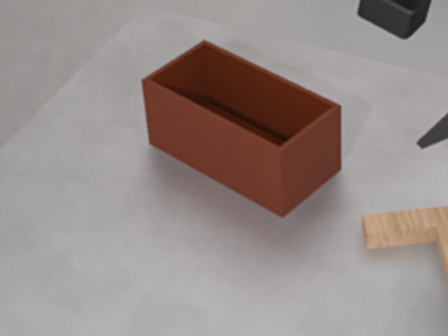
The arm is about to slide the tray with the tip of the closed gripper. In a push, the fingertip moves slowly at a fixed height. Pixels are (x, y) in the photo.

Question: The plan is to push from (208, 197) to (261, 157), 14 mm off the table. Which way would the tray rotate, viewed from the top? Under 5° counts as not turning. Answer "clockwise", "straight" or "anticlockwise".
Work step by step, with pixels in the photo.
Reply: In the photo, it goes mostly right.
The center of mass is at (242, 131). Projected to the push's height, it's at (242, 141).
The push's line passes below the center of mass.
Pushing right, below the center of mass, turns it counterclockwise.
Answer: anticlockwise
